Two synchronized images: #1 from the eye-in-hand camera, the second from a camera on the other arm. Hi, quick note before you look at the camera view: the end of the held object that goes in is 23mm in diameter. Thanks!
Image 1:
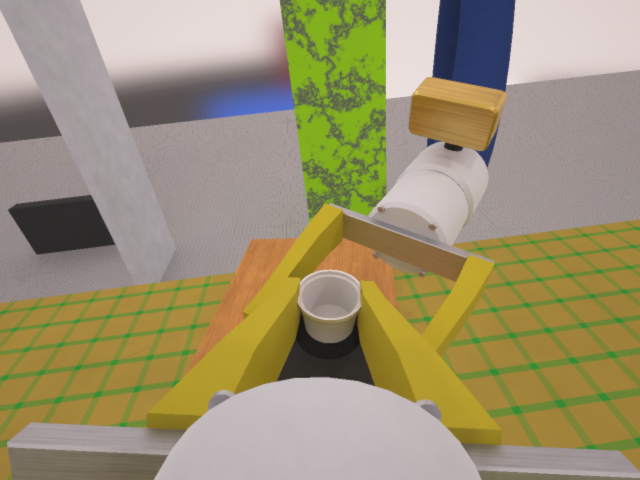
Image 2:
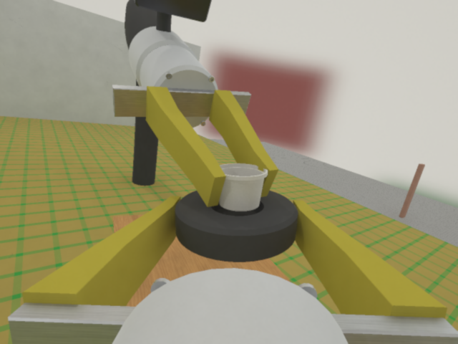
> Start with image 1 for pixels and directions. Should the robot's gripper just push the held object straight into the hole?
Yes. It's lined up and straight, so slide it straight in.
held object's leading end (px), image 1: [329, 322]
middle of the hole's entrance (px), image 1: [328, 329]
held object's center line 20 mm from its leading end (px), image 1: [330, 293]
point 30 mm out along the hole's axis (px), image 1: [330, 284]
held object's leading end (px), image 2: [239, 203]
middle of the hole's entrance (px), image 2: [237, 204]
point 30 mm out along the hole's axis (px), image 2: [238, 154]
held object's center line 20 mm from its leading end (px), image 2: [240, 169]
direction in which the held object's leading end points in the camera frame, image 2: [-0.04, 0.97, 0.25]
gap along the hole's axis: 2.0 mm
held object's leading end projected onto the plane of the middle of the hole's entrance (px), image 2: [239, 206]
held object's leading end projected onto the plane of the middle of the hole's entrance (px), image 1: [329, 325]

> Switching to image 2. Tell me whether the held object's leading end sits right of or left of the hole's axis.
right

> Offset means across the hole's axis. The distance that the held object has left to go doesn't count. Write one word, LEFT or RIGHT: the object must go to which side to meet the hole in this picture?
LEFT
